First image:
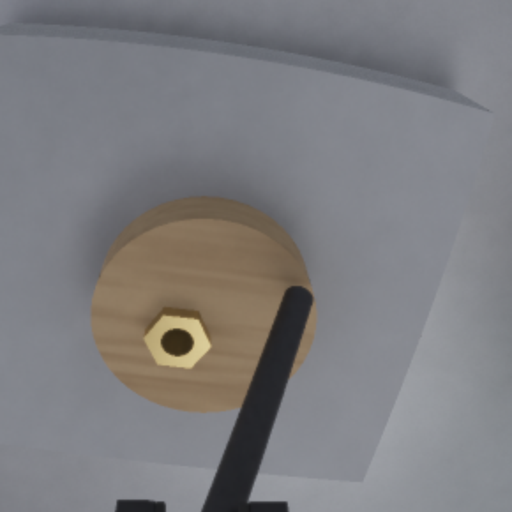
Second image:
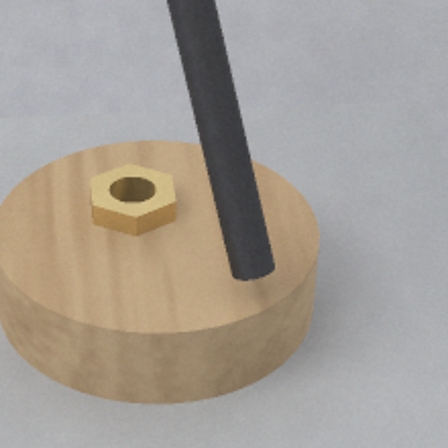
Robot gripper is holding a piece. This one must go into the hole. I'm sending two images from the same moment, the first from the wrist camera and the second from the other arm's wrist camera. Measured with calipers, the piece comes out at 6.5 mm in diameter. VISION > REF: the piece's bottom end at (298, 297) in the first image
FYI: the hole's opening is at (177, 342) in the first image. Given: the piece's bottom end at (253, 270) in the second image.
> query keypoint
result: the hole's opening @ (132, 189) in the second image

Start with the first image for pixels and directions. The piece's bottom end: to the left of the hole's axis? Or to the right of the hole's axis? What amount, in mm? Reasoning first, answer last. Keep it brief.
Leading end at (298, 297), hole at (177, 342)
Gap along the axis ≈ 1.3 mm
Pushed straight in, it lands at (297, 294)
Its miss has a component of 123.9 px to the right
Scale that way ≈ 4.56 px/mm
Offset = 123.9 / 4.56 = 27.2 mm
So: Right, 27.2 mm

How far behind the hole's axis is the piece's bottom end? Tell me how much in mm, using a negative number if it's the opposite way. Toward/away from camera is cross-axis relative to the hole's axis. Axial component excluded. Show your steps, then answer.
The first image: leading end at (298, 297), hole at (177, 342)
The second image: leading end at (253, 270), hole at (132, 189)
Let g be the gap along the axis, d the offset away from the first image's camera, and s the offset to the right in the first image
s ≈ 27.2 mm
In the first image it looks -11.7 mm out along the axis: 0.55 g + 0.82 d - 0.15 s = -11.7
In the second image it looks -11.9 mm out along the axis: 0.83 g - 0.16 d - 0.54 s = -11.9
Solving: g = 1.4 mm, d = -10.2 mm
So: -10.2

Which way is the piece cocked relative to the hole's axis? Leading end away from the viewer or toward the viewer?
Toward
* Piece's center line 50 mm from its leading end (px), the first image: (232, 486)
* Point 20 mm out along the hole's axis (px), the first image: (173, 397)
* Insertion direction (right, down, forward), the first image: [-0.01, -0.59, 0.81]
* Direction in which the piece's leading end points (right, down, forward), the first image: [0.30, -0.69, 0.66]
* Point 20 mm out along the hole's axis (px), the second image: (132, 81)
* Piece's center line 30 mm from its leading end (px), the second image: (208, 76)
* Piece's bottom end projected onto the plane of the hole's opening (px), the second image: (253, 277)
